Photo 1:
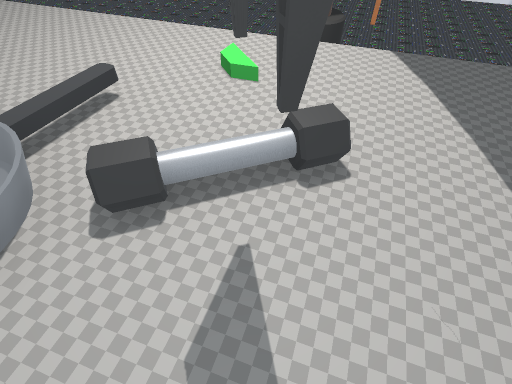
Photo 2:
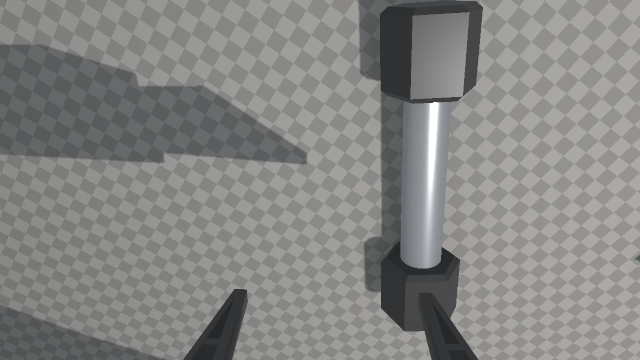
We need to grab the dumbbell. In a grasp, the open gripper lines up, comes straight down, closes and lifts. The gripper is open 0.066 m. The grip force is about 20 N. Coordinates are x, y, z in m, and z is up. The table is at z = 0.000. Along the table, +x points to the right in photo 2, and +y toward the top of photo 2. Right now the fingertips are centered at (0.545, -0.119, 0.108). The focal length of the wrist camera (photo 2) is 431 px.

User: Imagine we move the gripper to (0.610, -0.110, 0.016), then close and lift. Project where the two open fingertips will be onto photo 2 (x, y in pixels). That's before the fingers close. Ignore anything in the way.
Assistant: (390, 178) and (508, 179)

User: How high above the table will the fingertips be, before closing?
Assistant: 0.016 m

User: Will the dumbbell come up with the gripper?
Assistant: Yes.
